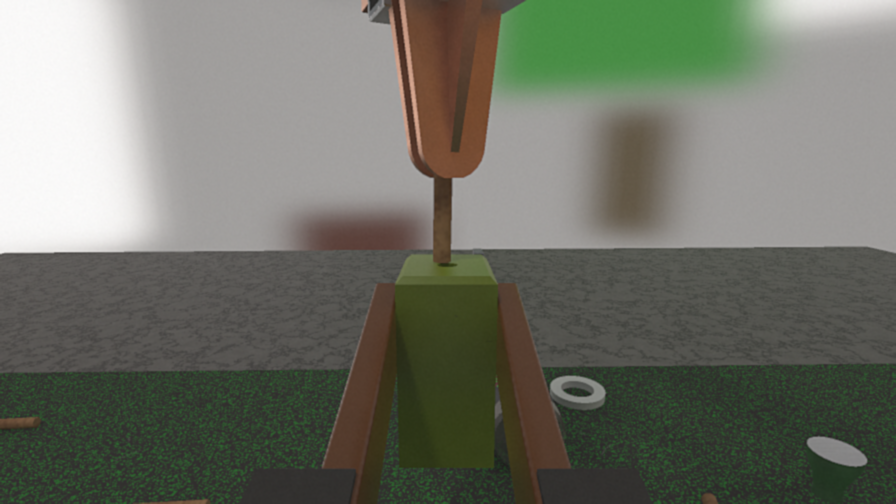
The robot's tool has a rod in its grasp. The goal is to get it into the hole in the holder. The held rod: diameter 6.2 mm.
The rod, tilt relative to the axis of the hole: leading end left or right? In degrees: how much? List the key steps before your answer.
Leading end at (441, 260)
20 mm back along its center line: (442, 202)
If it were straight, that would be at (441, 202)
The difference has a component of 1.1 px right
At about 2.99 px/mm, that's 1.1 / 2.99 = 0.4 mm
Its rear end leans asin(0.4 / 20) = 1° that way, so its leading end points left
So: left, 1 degree

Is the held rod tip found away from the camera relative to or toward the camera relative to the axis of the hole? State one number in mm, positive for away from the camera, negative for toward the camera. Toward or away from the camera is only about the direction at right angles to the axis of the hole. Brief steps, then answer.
Leading end at (441, 260), hole at (447, 264)
Gap along the axis ≈ 0.3 mm
Pushed straight in, it lands at (441, 261)
Its miss has a component of 3.1 px away from the camera
Scale that way ≈ 0.61 px/mm
Offset = 3.1 / 0.61 = 5.1 mm
So: +5.1

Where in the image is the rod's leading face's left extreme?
(432, 260)

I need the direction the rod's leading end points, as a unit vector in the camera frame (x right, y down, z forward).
[-0.02, 0.97, 0.24]

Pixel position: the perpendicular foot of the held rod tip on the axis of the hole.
(447, 264)
